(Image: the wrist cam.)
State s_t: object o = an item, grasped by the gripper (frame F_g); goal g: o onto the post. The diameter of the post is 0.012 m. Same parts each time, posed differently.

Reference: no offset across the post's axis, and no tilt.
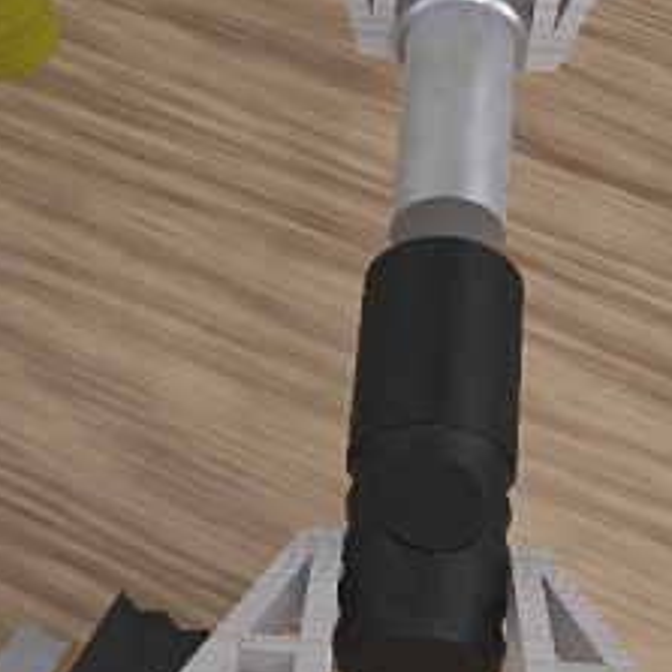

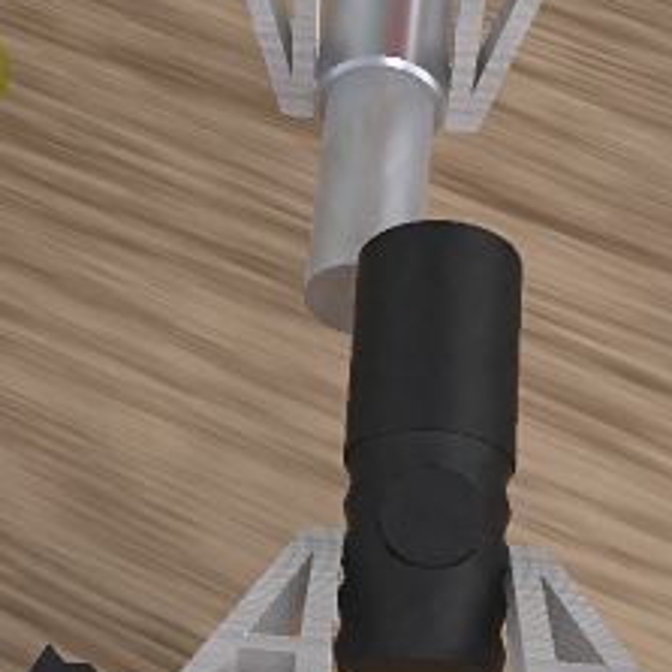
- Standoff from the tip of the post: 0.0016 m
